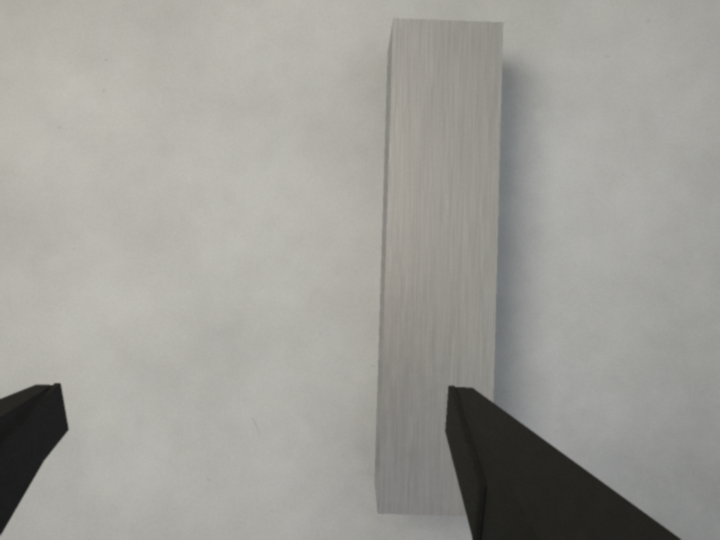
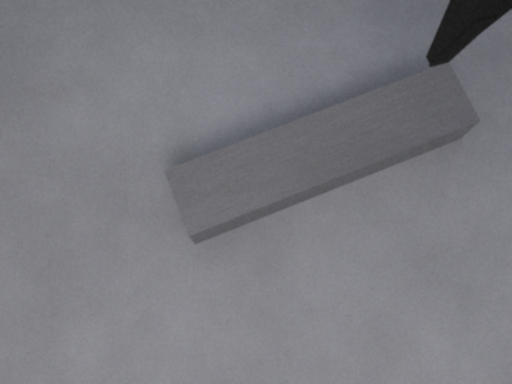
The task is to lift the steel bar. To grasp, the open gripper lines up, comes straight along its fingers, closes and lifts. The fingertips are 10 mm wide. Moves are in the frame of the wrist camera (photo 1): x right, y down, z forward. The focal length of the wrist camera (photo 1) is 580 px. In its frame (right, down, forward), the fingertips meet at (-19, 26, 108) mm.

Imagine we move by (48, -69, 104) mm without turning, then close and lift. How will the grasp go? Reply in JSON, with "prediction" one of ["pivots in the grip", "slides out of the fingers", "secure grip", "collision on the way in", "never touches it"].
{"prediction": "slides out of the fingers"}

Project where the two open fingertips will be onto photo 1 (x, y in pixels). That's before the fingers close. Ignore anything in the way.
(341, 149) and (535, 151)

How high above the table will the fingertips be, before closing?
32 mm

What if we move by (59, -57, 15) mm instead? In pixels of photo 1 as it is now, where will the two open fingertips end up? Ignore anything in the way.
(378, 122) and (710, 126)

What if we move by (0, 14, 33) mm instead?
(134, 431) and (426, 432)

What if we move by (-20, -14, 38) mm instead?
(62, 316) and (344, 318)

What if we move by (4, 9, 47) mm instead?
(170, 397) and (435, 399)
